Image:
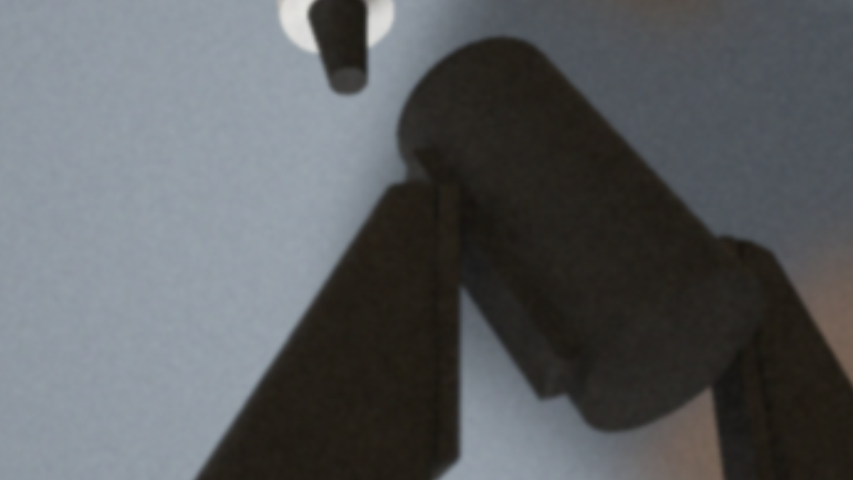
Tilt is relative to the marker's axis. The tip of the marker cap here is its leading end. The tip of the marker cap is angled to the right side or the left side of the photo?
It is angled to the left side.
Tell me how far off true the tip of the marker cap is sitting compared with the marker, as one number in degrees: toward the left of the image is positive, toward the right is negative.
18°
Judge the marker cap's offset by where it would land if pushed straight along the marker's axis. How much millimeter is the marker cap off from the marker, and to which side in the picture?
11 mm to the right
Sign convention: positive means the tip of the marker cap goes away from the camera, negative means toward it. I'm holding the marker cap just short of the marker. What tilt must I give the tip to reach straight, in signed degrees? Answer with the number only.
-7
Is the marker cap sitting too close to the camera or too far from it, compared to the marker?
Too far
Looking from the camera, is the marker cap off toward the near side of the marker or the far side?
Far side
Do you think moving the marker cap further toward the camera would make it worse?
No
